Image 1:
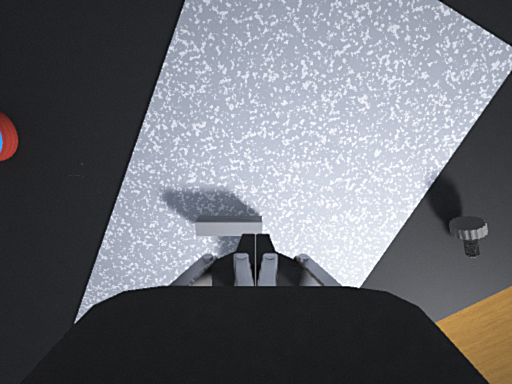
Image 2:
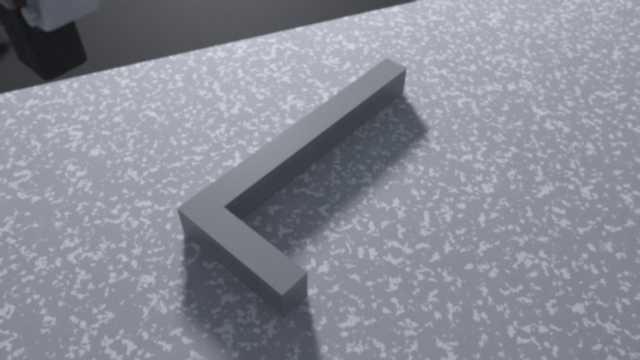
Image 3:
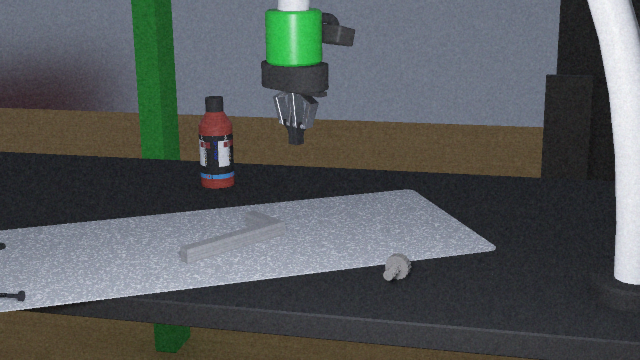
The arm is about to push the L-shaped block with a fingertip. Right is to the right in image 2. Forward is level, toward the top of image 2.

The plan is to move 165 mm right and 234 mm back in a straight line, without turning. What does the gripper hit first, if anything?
The bottle
